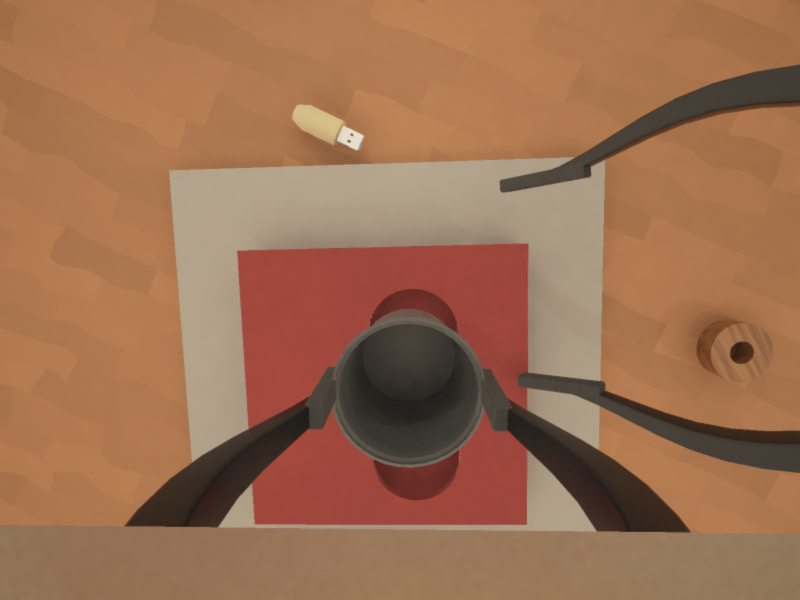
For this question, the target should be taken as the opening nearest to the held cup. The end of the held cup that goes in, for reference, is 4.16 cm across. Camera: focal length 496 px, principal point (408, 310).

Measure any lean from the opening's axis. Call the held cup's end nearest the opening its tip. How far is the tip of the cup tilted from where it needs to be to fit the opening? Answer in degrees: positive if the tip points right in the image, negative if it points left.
-2°
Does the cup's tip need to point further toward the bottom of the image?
Yes
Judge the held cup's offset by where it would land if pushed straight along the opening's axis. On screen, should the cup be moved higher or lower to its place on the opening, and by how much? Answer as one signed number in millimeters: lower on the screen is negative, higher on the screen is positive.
+4 mm
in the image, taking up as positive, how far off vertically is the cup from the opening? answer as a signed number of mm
-4 mm
